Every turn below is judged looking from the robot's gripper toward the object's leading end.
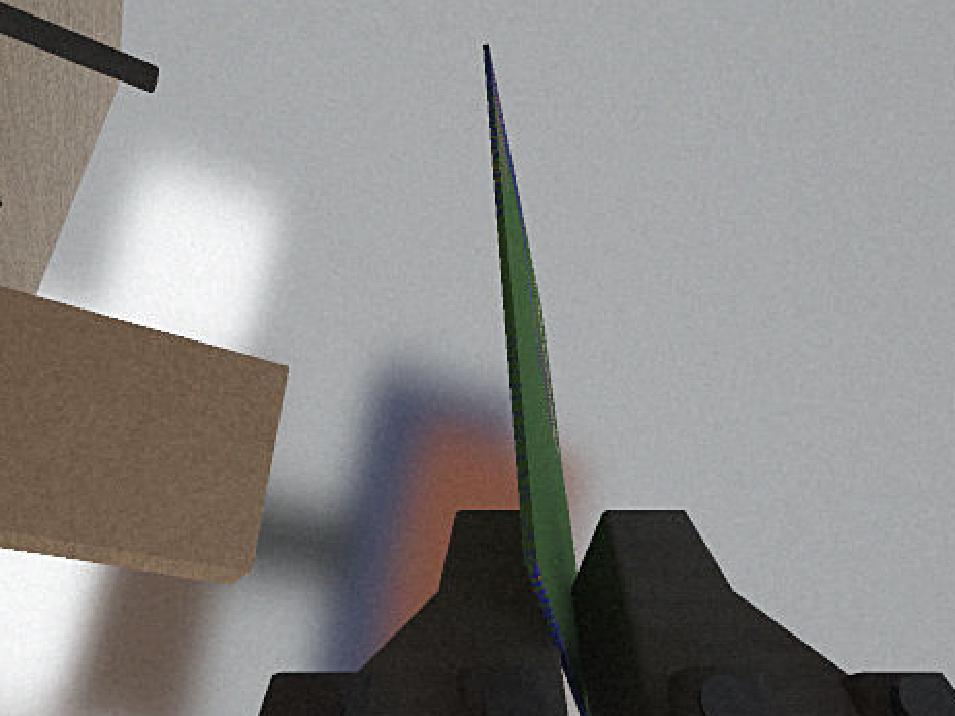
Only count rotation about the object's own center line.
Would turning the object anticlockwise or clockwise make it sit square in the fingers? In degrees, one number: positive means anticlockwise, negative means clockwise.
-17
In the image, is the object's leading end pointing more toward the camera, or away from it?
away
